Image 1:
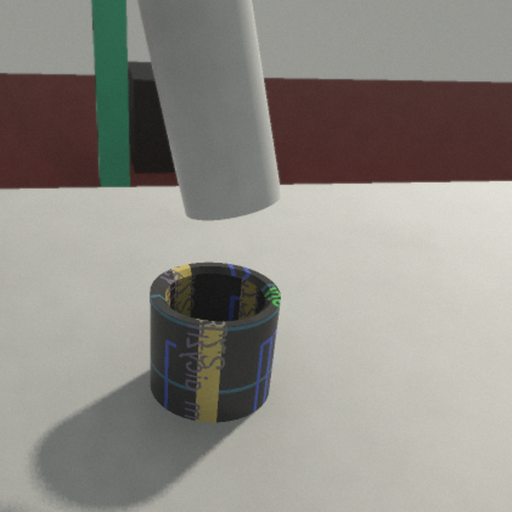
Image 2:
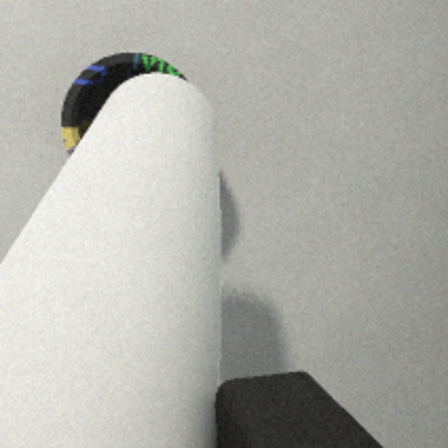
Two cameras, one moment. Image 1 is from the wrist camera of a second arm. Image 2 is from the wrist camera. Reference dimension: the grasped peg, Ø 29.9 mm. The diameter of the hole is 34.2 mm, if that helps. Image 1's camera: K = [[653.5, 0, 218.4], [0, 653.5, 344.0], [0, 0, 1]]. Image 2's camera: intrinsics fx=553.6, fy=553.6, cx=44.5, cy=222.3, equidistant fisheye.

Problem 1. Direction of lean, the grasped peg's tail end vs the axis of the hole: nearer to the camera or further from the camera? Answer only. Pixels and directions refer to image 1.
Further

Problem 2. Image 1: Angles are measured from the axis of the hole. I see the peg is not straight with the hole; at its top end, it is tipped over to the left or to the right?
It is tipped to the left.

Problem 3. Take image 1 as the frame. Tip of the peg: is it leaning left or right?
Right.

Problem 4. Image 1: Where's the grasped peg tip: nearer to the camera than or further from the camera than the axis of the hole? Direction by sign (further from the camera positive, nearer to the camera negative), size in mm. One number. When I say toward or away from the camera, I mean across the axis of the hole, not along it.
-3

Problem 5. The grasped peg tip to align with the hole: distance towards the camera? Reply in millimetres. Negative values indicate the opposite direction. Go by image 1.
-3

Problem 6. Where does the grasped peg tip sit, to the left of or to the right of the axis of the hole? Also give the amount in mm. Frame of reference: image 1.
Right, 4 mm

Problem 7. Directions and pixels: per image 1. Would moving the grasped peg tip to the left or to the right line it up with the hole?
Left
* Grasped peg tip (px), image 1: x=232, y=203
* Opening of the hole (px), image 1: x=215, y=291
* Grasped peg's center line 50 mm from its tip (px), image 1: x=199, y=25
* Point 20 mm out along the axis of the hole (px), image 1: x=219, y=237
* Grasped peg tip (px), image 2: x=158, y=130
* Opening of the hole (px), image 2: x=131, y=123
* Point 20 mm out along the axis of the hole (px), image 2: x=136, y=131
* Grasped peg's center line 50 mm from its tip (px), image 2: x=133, y=219
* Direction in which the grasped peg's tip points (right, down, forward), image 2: [0.27, -0.45, 0.85]
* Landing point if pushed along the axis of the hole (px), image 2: x=146, y=117
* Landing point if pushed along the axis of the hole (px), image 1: x=226, y=297

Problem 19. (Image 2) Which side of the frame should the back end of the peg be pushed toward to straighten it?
Right

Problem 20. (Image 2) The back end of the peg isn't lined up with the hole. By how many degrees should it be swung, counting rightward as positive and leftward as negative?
+11°

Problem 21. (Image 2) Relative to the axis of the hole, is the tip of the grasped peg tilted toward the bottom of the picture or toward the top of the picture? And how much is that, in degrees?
Up, 11°
